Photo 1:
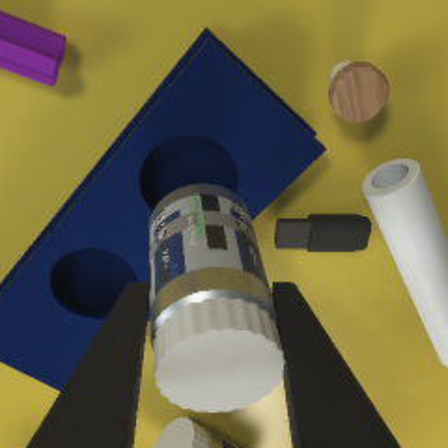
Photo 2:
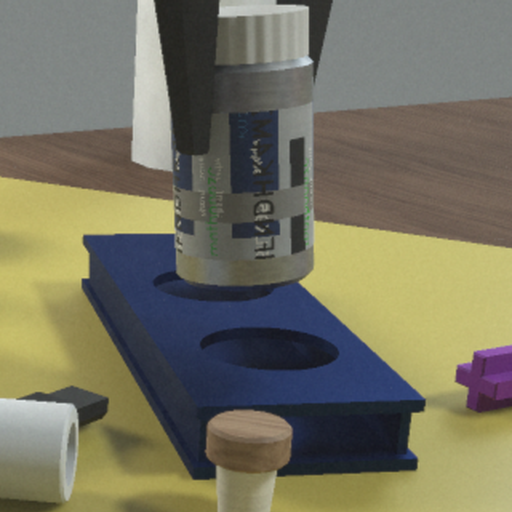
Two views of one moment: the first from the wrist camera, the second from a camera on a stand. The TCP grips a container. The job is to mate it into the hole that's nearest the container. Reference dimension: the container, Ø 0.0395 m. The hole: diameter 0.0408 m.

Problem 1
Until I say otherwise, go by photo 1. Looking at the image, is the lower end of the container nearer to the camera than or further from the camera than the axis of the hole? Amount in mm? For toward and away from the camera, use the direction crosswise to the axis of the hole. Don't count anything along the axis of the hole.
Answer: further, 8.2 mm

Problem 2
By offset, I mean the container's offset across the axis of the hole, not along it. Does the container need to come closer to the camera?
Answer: Yes.

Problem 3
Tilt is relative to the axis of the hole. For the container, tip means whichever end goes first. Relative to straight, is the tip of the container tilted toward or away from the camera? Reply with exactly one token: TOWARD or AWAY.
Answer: TOWARD

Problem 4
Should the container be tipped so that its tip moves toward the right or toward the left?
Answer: Its tip should move toward the right.

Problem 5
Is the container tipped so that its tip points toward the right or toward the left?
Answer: Its tip points toward the left.
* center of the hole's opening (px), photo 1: (189, 182)
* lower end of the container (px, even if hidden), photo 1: (199, 225)
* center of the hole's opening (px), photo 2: (269, 347)
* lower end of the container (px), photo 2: (245, 275)
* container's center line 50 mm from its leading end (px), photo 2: (241, 97)
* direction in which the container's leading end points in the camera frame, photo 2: [0.05, 0.93, 0.37]
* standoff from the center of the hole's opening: 21.0 mm
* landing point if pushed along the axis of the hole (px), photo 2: (240, 344)
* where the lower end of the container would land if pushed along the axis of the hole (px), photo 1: (197, 200)

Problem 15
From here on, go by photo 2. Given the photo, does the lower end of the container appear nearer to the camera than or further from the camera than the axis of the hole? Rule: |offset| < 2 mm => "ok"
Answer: ok
